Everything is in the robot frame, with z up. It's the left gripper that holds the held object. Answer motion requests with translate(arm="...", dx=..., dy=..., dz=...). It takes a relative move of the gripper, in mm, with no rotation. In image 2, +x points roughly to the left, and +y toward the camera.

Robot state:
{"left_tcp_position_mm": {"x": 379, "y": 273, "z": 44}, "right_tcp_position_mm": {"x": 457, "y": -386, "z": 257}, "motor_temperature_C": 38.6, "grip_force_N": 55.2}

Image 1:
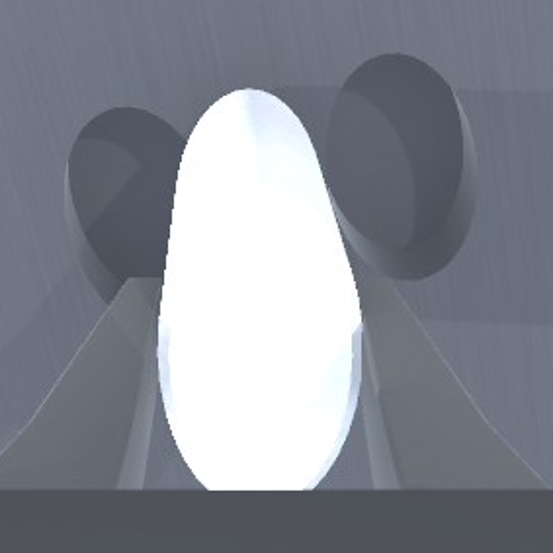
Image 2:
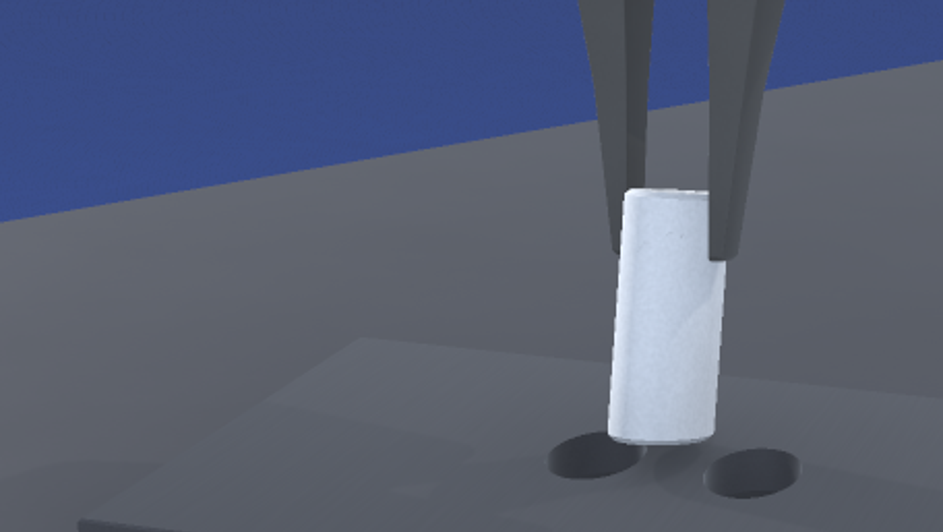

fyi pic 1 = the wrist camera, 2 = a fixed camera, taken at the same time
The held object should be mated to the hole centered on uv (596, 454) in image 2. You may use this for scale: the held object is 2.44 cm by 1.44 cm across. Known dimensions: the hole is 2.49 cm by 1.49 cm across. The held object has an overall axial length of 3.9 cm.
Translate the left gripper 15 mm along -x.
translate(arm="left", dx=-15, dy=0, dz=0)
